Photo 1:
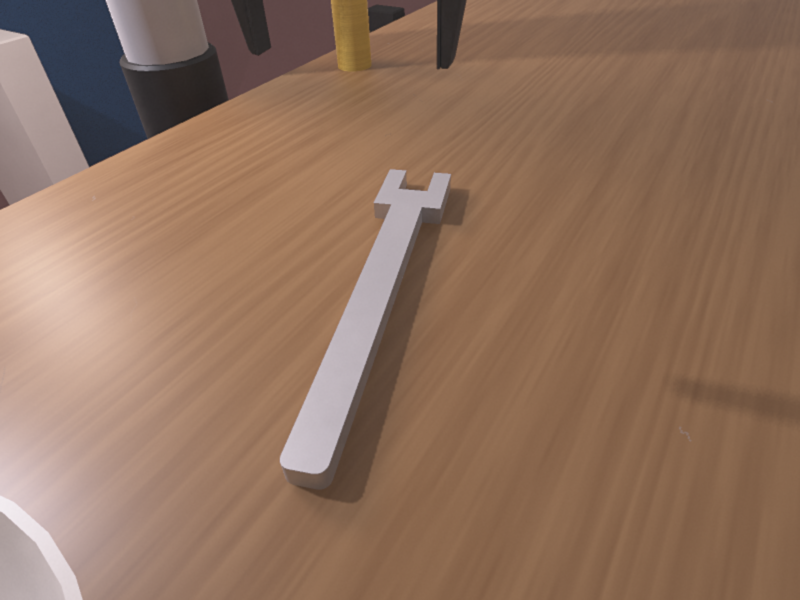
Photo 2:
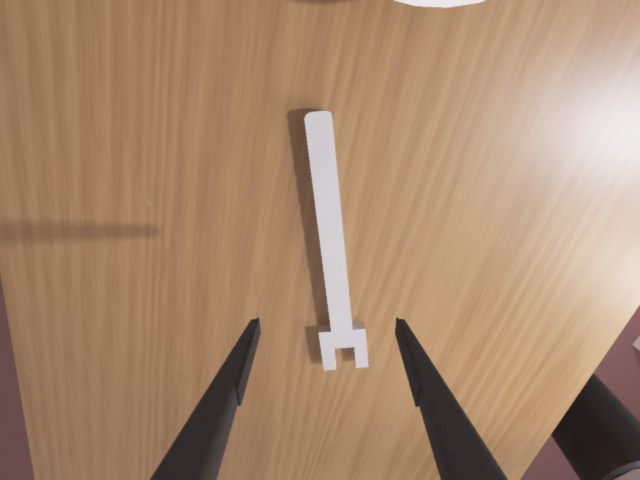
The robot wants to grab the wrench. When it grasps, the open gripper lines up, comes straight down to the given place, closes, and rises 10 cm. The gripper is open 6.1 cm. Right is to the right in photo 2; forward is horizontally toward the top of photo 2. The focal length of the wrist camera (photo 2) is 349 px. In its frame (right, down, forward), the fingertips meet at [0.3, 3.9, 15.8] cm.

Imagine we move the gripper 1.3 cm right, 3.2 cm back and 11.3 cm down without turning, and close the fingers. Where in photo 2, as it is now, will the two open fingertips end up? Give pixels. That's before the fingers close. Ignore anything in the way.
[304, 270] and [382, 269]

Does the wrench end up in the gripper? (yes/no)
yes

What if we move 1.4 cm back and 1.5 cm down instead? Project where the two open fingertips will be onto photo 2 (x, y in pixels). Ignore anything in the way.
[267, 328] and [387, 328]

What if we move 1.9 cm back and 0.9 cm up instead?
[259, 372] and [395, 372]

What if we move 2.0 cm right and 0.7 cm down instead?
[305, 315] and [435, 315]

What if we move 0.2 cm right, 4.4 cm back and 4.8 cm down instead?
[281, 336] and [378, 336]

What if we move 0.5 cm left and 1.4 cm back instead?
[252, 349] and [383, 349]

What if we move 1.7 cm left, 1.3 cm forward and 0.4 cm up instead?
[217, 305] and [359, 305]

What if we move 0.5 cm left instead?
[248, 325] and [383, 325]

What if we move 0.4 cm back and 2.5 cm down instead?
[269, 301] and [385, 301]
